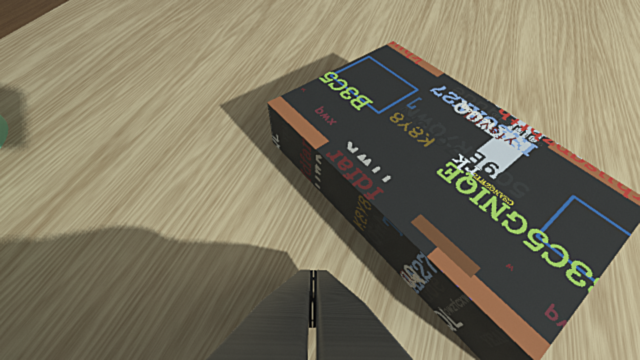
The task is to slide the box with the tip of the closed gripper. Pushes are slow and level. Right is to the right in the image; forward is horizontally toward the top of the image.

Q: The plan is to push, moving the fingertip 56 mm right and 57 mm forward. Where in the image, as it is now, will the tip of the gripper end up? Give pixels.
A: (408, 188)

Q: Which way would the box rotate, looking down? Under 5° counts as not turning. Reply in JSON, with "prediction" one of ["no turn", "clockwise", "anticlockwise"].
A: {"prediction": "no turn"}
